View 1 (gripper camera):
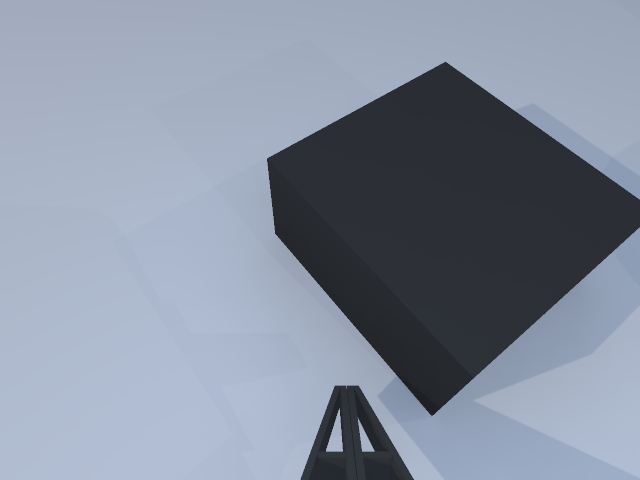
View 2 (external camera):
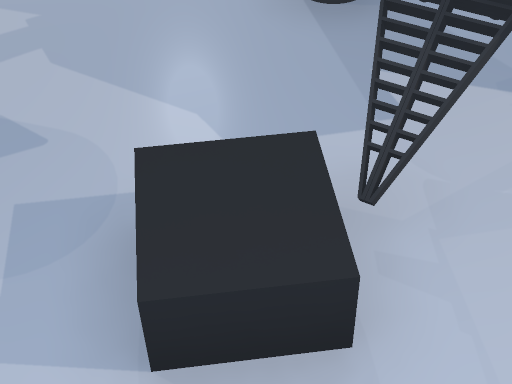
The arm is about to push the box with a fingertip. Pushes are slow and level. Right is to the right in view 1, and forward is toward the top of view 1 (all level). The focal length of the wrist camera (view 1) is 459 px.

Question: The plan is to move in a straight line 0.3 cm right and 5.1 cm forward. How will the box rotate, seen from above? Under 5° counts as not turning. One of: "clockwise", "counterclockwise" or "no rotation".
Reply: clockwise

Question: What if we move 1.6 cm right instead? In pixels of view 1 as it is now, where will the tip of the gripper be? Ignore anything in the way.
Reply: [404, 395]

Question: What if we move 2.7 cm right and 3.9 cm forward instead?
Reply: [426, 268]

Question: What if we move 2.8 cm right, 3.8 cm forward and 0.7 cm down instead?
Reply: [427, 281]

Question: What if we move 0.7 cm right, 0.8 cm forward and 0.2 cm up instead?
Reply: [372, 364]

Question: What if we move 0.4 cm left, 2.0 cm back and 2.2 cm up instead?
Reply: [337, 469]
